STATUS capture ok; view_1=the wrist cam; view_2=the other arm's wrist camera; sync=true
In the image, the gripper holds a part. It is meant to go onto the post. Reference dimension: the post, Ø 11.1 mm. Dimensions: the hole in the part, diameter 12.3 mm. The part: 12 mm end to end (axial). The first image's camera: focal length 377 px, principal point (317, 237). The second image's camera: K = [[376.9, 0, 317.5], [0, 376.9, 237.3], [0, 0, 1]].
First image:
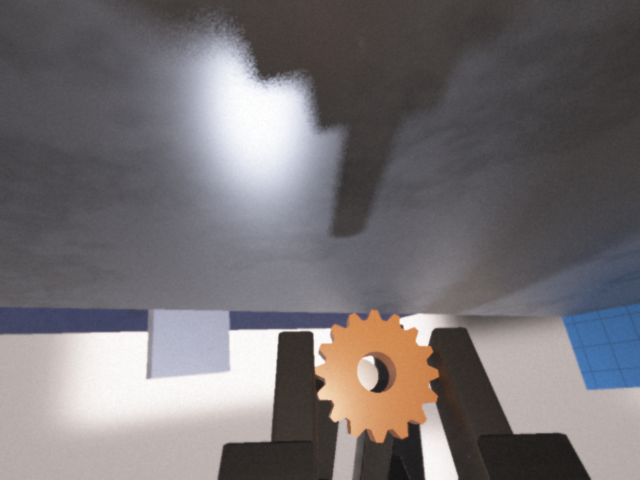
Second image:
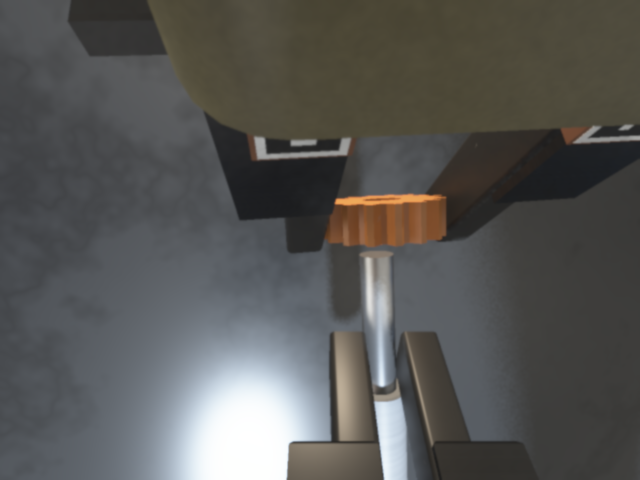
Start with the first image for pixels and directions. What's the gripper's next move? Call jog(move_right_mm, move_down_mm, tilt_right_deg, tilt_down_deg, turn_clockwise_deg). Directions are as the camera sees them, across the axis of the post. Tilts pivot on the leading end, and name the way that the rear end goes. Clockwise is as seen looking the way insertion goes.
jog(-2.1, -0.7, 0, 0, 0)
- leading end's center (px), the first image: (371, 375)
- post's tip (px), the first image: (362, 374)
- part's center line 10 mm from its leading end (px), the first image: (376, 372)
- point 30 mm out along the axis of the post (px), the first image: (376, 364)
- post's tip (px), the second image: (376, 254)
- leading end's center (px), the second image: (382, 235)
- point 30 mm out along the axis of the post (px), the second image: (373, 161)
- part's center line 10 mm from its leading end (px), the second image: (381, 204)
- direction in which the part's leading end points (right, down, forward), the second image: [0.06, 0.99, 0.16]
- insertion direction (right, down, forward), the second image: [0.06, 0.99, 0.16]
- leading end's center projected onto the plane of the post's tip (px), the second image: (383, 254)
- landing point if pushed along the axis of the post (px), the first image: (368, 377)
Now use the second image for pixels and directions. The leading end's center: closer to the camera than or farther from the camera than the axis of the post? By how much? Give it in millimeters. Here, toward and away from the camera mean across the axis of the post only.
0.2 mm closer
